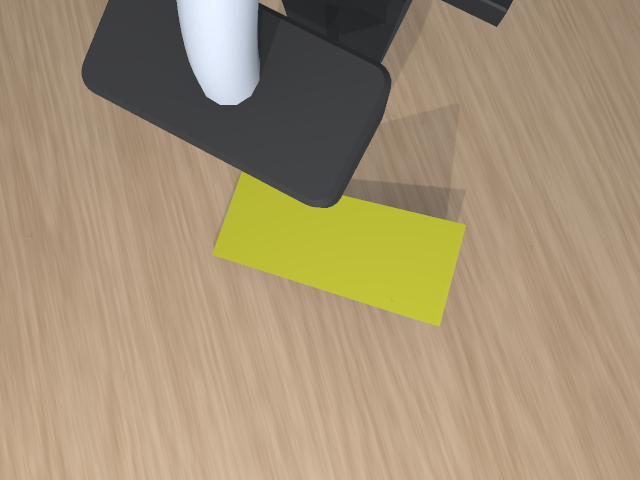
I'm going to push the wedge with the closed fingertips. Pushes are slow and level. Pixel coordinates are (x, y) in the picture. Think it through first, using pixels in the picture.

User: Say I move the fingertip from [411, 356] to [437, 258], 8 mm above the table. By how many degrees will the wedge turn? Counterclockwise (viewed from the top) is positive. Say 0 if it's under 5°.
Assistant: Center of mass: [359, 251]
Looking along the push, its line passes 39 mm right of the center of mass.
Pushing on the right turns it counterclockwise.
Answer: 32
